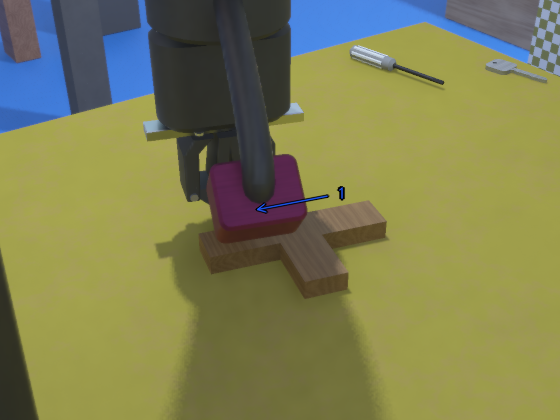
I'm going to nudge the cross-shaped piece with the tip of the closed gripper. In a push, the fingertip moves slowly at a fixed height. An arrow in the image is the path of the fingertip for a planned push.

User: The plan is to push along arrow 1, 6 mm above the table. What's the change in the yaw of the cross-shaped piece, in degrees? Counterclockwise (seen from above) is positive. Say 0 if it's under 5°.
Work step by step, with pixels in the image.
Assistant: The push goes from (327, 196) to (257, 209).
In the image, it goes mostly left.
The center of mass is at (293, 235).
The push's line passes above the center of mass.
Pushing left, above the center of mass, turns it counterclockwise.
Answer: 32
